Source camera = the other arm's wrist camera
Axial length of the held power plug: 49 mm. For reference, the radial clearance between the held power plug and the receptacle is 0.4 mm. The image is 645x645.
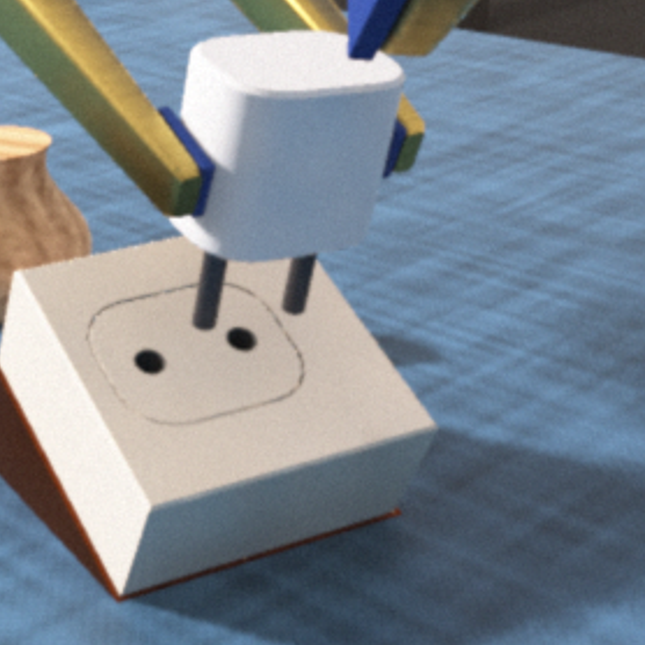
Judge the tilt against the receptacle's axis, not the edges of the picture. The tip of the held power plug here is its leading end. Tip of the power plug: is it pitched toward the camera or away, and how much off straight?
Toward, 15°
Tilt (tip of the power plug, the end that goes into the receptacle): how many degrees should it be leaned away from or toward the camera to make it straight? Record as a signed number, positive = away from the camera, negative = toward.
15°
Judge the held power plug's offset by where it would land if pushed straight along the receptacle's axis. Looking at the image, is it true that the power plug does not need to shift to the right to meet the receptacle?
Yes
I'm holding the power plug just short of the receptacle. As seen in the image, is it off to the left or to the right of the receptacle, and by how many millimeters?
To the right, 7.0 mm
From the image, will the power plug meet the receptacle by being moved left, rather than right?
Yes
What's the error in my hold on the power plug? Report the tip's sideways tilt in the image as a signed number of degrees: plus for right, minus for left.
7°
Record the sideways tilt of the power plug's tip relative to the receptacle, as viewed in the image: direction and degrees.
Right, 7°
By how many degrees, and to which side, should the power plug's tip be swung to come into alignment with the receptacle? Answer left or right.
7 degrees, left
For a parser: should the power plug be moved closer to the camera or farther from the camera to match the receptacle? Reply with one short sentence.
It should be moved closer to the camera.
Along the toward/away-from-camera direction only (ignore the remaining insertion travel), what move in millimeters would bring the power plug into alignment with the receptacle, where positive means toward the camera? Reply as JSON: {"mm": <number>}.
{"mm": 5.7}
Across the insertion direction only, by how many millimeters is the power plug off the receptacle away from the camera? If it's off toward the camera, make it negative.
+5.7 mm
